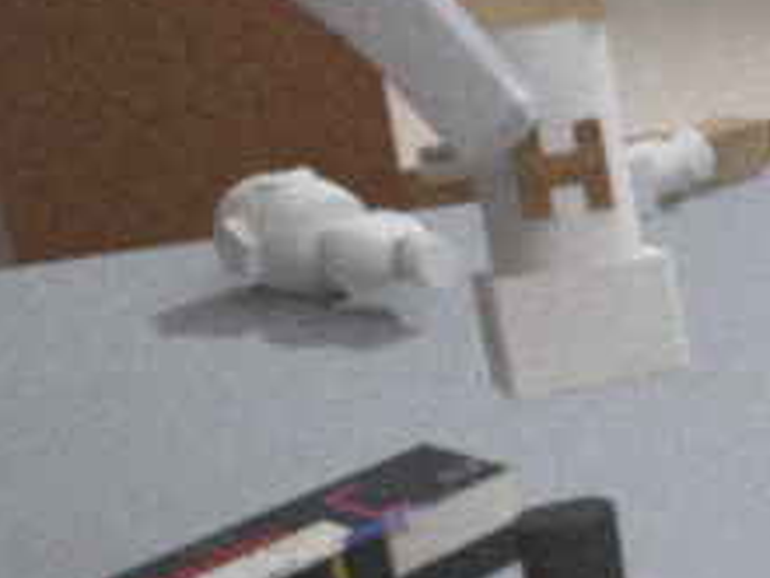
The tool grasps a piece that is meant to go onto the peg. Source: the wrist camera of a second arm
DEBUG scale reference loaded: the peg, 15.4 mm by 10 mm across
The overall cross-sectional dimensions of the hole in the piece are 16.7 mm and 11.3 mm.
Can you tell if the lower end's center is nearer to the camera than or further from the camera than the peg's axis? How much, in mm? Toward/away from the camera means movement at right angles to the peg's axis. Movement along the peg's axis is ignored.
Further, 0.9 mm
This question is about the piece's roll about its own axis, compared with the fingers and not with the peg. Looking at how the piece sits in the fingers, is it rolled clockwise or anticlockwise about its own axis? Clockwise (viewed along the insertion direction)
Anticlockwise
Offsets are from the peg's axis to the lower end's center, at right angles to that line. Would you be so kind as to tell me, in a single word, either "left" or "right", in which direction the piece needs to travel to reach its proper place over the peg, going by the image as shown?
left
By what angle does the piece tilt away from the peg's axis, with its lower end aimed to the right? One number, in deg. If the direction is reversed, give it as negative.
2.0
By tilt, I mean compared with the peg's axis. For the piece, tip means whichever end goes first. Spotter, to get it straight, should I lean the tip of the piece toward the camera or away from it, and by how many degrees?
Away from the camera, 9.9°
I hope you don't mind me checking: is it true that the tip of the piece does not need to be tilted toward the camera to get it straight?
Yes
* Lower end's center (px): (588, 375)
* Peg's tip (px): (564, 513)
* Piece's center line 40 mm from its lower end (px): (535, 89)
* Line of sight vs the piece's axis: 81.0°
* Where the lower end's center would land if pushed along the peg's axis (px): (608, 504)
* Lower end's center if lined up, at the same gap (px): (543, 383)
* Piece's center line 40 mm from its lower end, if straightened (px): (546, 92)
